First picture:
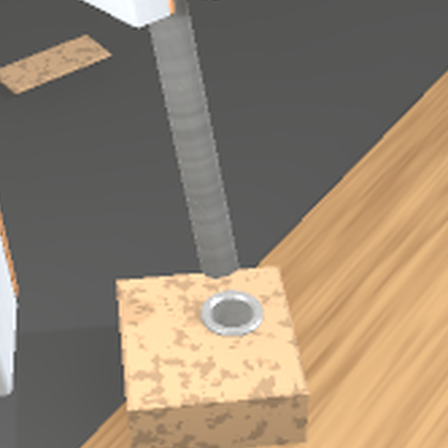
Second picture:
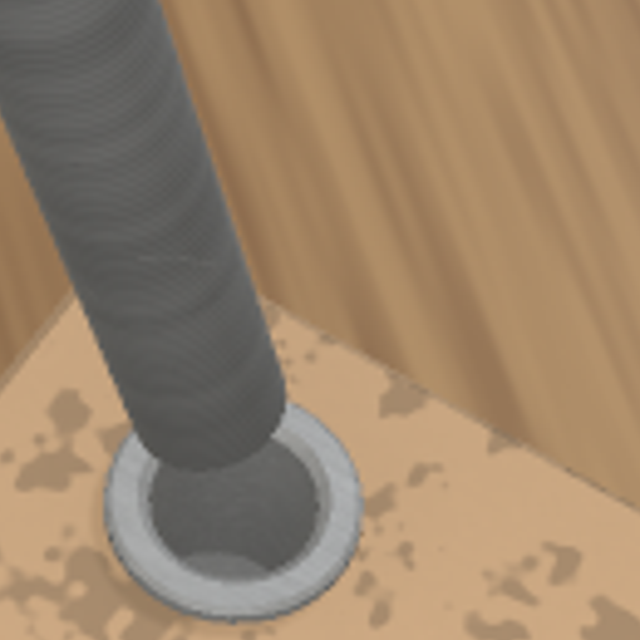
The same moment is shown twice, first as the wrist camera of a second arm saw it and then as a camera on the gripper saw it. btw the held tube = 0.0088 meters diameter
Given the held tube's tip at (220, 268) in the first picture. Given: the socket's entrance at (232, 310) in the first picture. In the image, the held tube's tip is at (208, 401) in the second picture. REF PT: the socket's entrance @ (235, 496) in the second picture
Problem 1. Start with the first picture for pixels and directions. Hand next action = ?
Swing the held tube's rear end 9° right and 11° closer to the camera, pivoting on its lower end. Move the held tube 2.7 mm right and 1.0 mm closer to the camera. Then slide it straight in.
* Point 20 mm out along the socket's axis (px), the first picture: (231, 250)
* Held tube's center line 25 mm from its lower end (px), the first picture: (201, 177)
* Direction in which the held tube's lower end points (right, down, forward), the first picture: [0.20, 0.85, 0.49]
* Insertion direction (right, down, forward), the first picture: [0.05, 0.74, 0.67]
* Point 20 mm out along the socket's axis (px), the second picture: (262, 317)
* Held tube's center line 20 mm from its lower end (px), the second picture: (133, 201)
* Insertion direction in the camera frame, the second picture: [-0.13, 0.54, 0.83]
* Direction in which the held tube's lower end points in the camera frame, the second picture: [0.12, 0.53, 0.84]
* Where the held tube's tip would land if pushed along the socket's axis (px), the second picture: (193, 517)
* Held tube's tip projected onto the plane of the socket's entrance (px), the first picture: (220, 308)
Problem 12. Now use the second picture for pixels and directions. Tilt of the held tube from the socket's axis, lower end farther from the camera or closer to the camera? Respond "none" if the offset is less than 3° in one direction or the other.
none
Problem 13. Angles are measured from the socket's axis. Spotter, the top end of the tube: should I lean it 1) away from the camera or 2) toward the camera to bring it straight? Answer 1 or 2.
1
